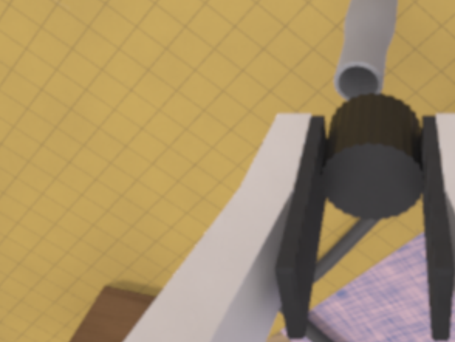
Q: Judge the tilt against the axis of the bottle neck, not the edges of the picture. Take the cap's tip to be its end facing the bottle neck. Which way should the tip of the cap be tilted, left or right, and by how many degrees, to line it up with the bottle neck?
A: Right, 3 degrees
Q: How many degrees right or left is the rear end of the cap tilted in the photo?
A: 3° right.
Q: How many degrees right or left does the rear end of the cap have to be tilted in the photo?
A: 3° left.
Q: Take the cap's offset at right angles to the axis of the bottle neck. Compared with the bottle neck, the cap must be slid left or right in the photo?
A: Left
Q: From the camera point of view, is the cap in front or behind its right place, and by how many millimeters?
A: Behind, 1 mm
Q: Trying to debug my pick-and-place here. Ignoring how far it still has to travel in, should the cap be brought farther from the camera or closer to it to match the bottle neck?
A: Closer
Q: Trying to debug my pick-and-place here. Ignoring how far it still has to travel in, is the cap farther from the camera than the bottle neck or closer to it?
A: Farther
